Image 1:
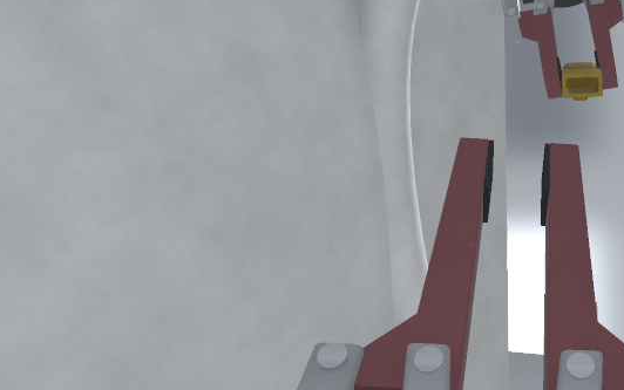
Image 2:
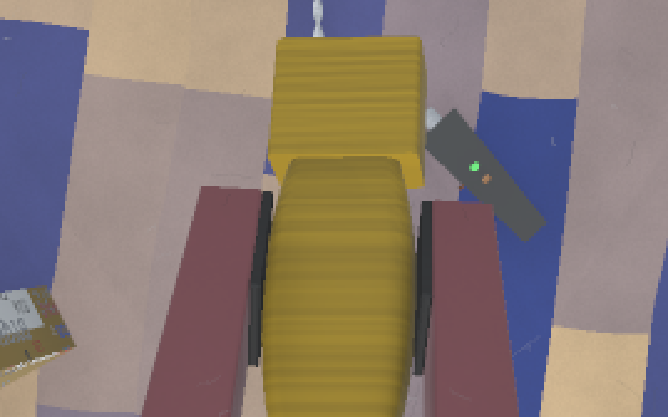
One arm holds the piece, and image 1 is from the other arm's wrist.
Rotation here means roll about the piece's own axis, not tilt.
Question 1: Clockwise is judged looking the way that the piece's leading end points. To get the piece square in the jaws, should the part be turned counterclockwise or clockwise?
clockwise
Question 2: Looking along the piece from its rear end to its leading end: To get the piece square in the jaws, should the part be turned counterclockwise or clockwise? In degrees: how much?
clockwise, 8.5°
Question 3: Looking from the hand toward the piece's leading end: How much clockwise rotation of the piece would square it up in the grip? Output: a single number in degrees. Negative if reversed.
8.5
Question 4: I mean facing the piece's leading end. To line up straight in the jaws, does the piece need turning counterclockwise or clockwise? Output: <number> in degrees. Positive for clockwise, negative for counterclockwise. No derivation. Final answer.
-8.5
